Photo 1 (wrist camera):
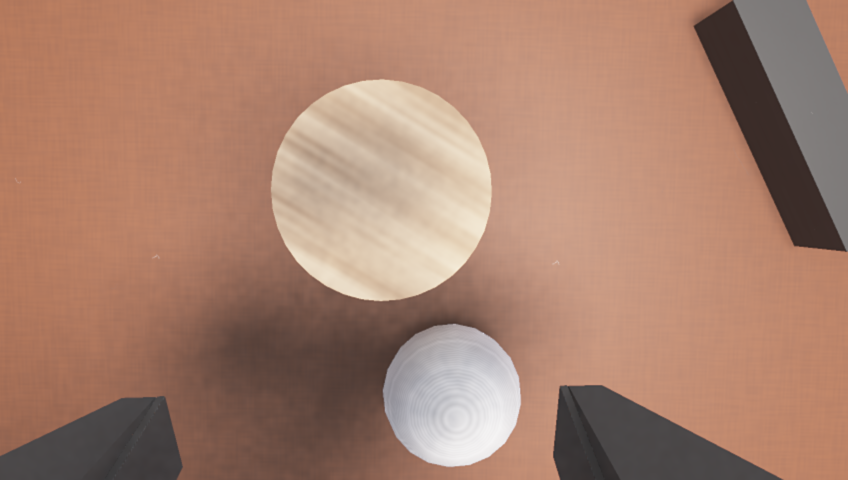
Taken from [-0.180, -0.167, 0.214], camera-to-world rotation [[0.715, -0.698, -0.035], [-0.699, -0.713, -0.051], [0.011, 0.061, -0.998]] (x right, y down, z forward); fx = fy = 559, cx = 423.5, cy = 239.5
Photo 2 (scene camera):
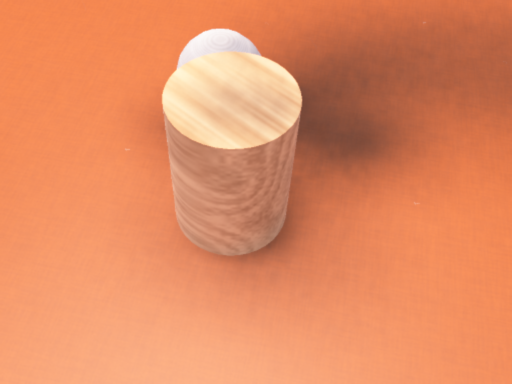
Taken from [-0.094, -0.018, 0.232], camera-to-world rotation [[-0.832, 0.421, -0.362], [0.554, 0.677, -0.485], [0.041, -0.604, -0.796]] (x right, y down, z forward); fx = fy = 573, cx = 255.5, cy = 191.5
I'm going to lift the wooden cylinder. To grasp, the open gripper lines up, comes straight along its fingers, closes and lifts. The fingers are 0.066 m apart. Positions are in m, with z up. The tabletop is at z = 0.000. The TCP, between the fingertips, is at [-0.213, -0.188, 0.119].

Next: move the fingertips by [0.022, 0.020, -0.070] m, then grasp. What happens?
It's held firmly, and lifts cleanly.

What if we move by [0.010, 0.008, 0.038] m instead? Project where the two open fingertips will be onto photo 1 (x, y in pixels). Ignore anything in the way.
[22, 460] and [657, 442]

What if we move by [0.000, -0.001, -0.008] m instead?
[195, 417] and [547, 407]

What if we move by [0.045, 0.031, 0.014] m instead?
[198, 106] and [657, 96]
